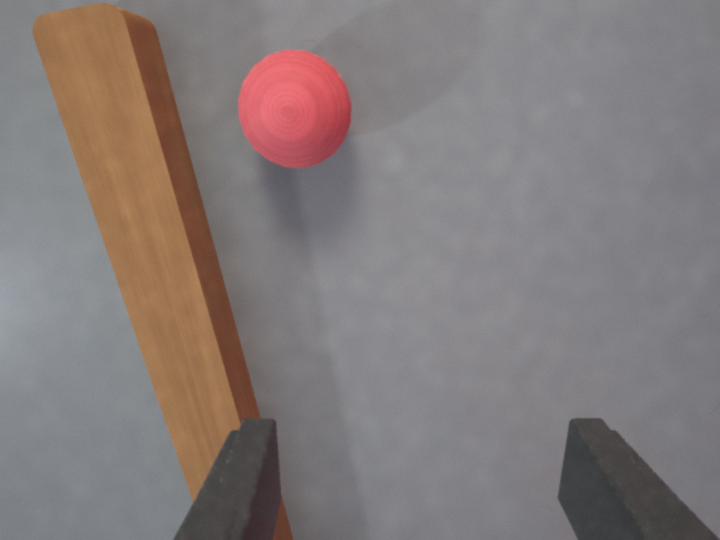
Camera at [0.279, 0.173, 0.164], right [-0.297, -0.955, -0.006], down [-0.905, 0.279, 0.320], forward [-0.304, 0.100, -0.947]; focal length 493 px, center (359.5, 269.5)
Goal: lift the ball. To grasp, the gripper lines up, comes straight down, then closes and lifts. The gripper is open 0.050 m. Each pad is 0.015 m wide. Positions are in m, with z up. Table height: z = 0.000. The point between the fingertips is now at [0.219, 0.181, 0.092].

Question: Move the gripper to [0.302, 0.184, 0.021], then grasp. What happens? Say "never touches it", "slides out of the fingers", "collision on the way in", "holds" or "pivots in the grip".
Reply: slides out of the fingers

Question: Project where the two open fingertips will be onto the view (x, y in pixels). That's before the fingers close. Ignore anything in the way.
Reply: [200, 28] and [390, 27]

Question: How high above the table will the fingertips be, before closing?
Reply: 0.021 m
